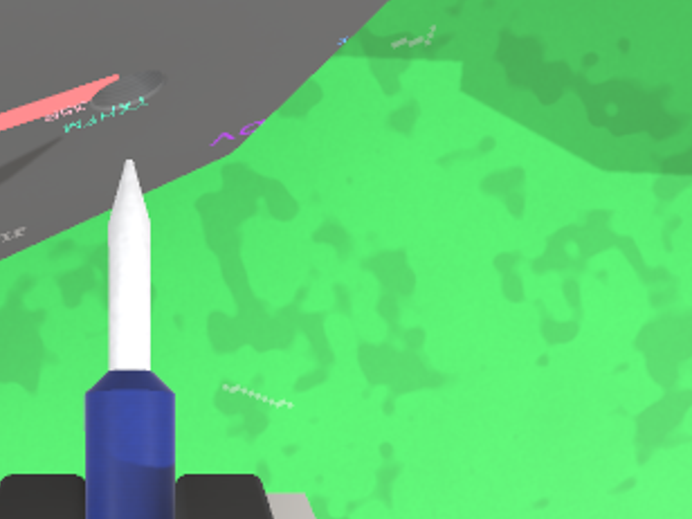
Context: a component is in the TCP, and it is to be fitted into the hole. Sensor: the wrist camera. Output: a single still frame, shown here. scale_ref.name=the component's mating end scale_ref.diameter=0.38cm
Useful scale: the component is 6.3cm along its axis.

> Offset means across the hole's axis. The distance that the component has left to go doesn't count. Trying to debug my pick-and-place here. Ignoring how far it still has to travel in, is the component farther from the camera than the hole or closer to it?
Farther
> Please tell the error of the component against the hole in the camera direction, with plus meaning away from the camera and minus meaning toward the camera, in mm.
+1.0 mm
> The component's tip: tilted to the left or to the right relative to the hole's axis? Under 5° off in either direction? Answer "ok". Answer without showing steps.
right
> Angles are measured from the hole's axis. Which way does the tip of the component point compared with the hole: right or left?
Right
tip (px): (129, 160)
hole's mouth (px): (128, 91)
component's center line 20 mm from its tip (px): (129, 384)
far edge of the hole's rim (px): (132, 104)
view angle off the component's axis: 72.8°
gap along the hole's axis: 5.4 mm
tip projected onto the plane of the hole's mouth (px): (110, 102)
